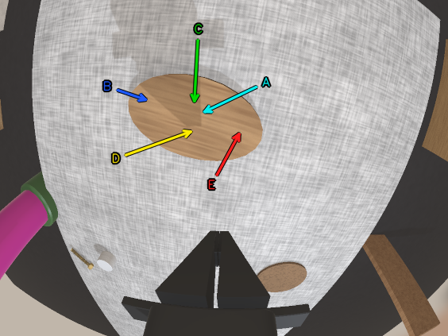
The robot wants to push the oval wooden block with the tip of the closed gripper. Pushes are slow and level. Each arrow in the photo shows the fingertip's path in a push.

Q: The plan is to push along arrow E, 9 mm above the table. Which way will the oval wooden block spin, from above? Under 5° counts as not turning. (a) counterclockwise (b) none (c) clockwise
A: a
